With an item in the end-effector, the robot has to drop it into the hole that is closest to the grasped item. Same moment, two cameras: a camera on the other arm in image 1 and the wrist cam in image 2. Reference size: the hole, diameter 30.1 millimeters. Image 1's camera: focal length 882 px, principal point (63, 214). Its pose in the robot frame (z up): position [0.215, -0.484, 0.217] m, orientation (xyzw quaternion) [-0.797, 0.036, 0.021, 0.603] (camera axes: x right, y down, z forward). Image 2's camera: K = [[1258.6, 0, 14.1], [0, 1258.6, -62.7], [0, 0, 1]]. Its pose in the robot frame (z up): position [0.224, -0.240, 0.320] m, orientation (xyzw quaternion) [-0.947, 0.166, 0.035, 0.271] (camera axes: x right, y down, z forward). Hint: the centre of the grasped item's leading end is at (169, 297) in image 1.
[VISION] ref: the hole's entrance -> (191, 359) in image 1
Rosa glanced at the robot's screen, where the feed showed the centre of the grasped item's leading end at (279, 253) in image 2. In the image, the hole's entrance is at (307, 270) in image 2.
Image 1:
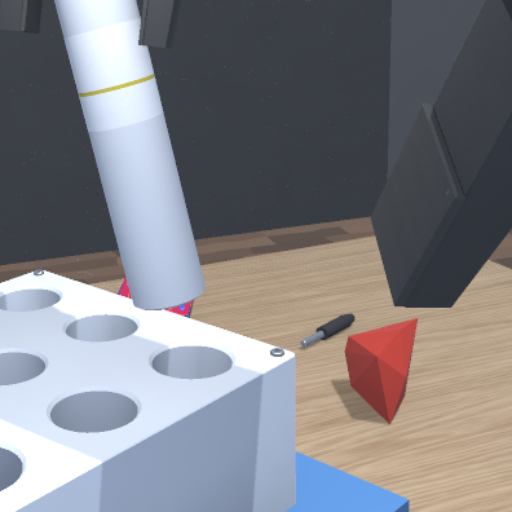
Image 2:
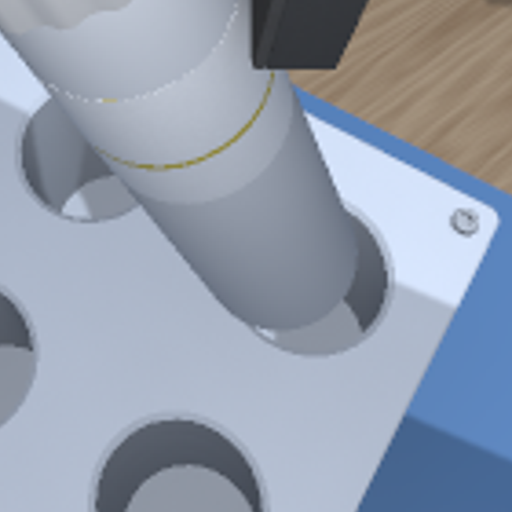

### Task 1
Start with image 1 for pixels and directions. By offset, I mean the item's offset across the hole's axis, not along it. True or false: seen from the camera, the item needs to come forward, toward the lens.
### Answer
False

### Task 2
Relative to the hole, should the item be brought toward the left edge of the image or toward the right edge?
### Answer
It should be brought toward the right edge.

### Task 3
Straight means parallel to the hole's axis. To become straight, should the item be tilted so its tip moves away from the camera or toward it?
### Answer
It should be tilted so its tip moves away from the camera.

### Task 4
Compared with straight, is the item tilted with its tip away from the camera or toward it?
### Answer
It's tilted with its tip toward the camera.
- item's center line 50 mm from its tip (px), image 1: (137, 167)
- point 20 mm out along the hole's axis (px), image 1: (189, 310)
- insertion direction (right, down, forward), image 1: [0.08, 0.96, 0.27]
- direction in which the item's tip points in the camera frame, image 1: [0.26, 0.95, 0.19]
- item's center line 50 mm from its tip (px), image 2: (217, 150)
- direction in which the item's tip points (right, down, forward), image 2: [0.35, 0.50, 0.80]
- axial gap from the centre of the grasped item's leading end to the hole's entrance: 26.4 mm
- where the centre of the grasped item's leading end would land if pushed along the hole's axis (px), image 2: (276, 293)
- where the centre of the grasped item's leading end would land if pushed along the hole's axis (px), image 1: (172, 363)

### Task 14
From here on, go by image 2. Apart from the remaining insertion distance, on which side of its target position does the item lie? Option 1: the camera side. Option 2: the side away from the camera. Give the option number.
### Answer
1

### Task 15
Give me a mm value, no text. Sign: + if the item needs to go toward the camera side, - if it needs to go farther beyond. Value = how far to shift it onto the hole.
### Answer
-5.5

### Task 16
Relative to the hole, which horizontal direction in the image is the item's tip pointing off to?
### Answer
Right

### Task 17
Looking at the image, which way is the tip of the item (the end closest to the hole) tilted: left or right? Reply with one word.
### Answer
right
